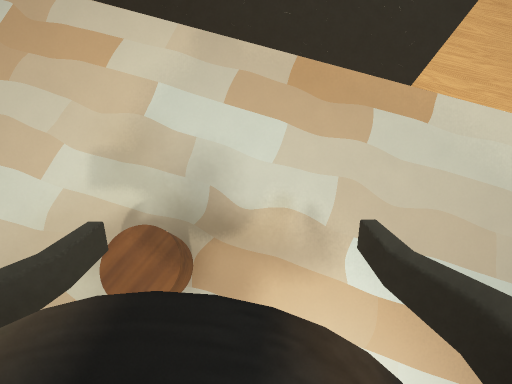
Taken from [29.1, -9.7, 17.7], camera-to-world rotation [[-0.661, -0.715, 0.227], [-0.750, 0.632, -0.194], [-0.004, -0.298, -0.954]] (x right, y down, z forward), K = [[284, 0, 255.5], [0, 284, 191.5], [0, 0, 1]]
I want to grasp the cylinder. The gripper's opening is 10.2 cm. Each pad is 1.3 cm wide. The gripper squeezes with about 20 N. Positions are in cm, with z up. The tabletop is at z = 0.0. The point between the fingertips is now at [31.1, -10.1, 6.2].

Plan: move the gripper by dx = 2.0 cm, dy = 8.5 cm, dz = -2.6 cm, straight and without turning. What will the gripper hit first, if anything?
Nothing

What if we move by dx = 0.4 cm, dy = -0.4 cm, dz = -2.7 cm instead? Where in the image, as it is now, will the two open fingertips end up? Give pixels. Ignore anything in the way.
[135, 233] and [338, 231]

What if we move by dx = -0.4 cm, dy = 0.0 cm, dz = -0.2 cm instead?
[115, 245] and [364, 243]
